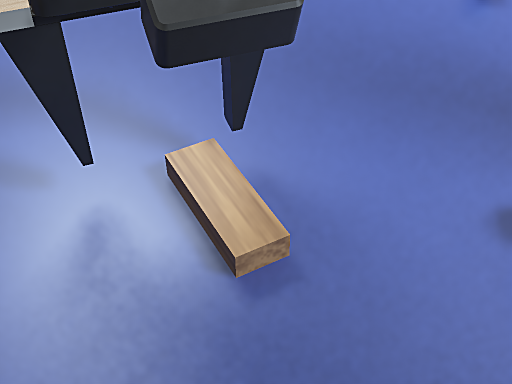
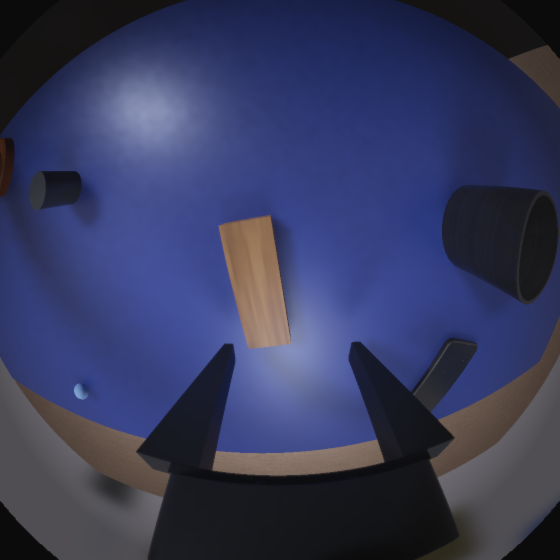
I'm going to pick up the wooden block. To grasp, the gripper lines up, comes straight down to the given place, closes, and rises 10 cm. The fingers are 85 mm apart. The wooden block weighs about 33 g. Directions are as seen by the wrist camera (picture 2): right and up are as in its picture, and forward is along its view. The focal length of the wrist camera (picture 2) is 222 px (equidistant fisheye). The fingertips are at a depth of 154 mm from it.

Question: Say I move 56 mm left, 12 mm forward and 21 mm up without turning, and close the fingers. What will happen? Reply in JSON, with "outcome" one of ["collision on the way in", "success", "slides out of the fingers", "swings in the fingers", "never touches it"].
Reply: {"outcome": "collision on the way in"}

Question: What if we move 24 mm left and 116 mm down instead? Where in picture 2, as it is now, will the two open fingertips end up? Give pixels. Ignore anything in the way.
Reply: (218, 460) and (310, 463)
